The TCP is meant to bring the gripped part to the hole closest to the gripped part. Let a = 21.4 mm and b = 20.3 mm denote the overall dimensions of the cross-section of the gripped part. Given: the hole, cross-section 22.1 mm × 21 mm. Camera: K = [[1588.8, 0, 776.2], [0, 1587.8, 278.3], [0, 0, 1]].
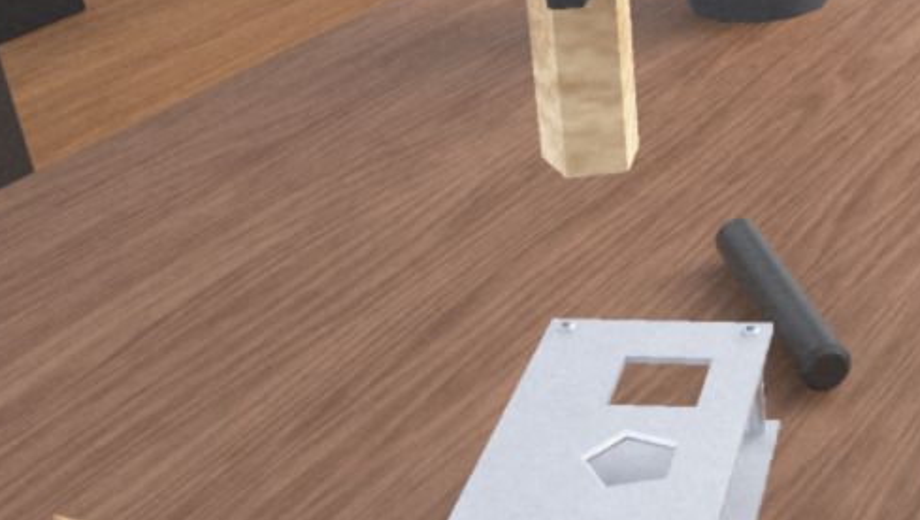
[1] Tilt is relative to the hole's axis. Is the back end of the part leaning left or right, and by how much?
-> Right, 2°
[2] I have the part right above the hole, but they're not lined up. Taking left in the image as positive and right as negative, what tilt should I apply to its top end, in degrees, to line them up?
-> 2°
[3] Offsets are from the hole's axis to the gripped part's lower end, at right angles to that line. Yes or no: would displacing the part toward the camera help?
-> No
